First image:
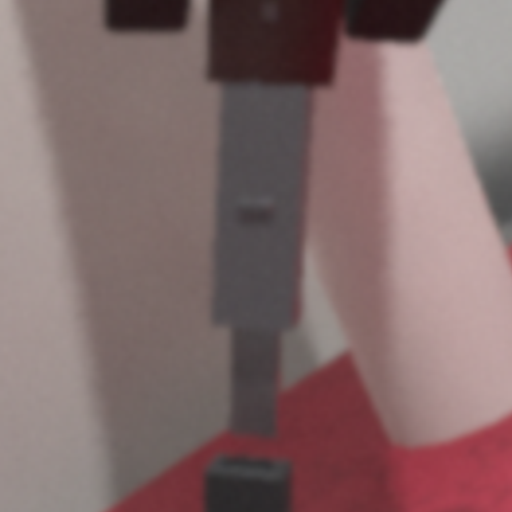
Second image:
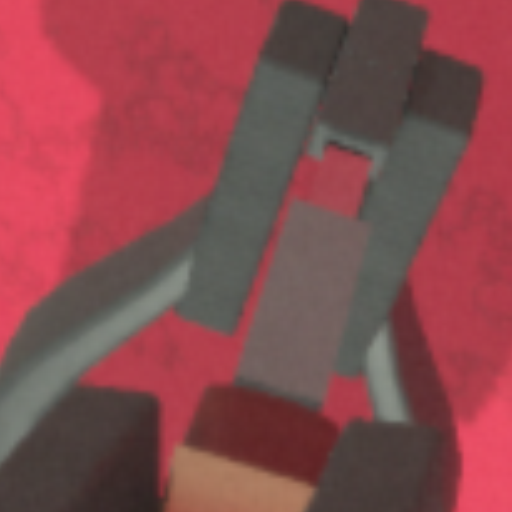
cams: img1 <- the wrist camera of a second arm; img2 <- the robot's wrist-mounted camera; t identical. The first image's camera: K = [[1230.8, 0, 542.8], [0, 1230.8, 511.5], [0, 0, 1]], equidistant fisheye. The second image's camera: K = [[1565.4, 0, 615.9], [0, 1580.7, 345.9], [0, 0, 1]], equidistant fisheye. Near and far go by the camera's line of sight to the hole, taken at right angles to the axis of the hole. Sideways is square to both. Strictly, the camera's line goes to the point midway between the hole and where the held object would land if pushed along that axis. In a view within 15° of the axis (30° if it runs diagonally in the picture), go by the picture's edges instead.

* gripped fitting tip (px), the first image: [254, 433]
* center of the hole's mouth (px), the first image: [249, 463]
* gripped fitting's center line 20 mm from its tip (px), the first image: [261, 215]
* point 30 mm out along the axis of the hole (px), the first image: [261, 130]
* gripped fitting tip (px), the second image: [347, 158]
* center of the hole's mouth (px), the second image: [347, 153]
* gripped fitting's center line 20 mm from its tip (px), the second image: [302, 308]
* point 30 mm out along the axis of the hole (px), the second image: [277, 384]
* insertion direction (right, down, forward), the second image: [0.06, -0.70, 0.71]
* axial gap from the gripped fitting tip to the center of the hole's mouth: 2 mm
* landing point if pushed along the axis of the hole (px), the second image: [352, 142]
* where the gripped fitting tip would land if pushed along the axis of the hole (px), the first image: [253, 458]
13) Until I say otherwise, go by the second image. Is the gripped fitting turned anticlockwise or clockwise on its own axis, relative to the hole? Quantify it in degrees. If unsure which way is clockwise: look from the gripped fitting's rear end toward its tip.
Hard to tell from this view: probably between 21° clockwise and 11° anticlockwise. I'd look again from closer, or from another side.
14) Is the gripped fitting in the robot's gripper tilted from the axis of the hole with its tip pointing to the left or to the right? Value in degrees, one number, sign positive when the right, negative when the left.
0
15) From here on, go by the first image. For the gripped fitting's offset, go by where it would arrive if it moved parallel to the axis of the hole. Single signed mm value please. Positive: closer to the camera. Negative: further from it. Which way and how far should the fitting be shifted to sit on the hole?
1
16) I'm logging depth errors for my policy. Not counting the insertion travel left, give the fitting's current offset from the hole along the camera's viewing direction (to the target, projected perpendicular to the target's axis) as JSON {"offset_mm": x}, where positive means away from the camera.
{"offset_mm": 1}
